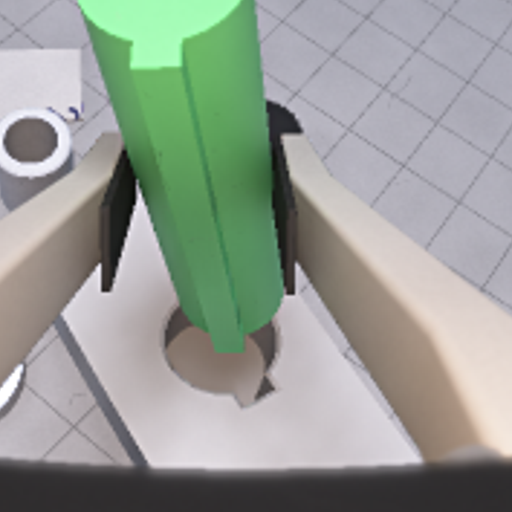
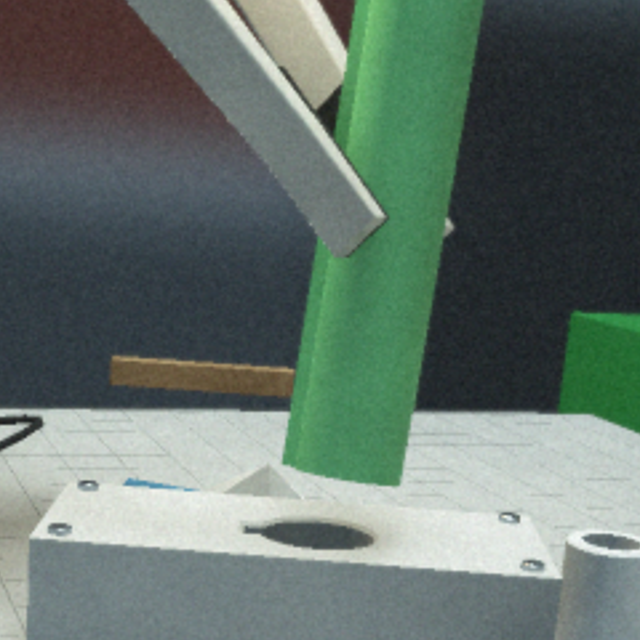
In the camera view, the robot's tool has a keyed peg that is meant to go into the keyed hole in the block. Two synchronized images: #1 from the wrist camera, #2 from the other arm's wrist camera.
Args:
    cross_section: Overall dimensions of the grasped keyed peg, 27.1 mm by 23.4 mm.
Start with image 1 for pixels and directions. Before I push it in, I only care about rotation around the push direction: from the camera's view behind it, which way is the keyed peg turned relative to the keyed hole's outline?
Clockwise

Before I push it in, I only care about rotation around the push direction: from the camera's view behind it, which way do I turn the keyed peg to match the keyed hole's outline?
Counterclockwise

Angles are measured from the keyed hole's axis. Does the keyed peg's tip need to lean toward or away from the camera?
It needs to lean toward the camera.

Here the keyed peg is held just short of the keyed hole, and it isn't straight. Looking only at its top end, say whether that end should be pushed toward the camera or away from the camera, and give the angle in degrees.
Away from the camera, 3°

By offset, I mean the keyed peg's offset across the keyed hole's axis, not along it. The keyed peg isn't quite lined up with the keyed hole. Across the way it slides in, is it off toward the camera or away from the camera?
away

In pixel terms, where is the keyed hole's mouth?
(221, 338)

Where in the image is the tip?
(230, 287)

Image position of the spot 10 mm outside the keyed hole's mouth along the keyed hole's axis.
(225, 323)

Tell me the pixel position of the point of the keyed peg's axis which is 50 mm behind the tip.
(207, 182)

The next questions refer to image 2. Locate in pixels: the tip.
(347, 477)

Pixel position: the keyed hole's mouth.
(317, 532)

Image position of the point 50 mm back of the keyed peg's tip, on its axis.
(385, 247)

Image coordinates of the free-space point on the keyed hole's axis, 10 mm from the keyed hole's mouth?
(321, 489)

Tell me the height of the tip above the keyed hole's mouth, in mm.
14.3 mm

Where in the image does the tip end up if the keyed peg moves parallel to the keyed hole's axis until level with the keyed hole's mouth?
(341, 539)

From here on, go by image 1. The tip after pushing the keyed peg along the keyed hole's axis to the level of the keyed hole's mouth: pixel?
(225, 311)

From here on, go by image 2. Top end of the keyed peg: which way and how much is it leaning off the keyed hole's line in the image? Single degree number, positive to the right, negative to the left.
4°

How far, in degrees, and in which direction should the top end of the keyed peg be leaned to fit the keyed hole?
4° to the left

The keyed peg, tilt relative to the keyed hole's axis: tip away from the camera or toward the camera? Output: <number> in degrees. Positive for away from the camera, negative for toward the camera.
-9

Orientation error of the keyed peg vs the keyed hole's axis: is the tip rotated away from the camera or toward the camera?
toward
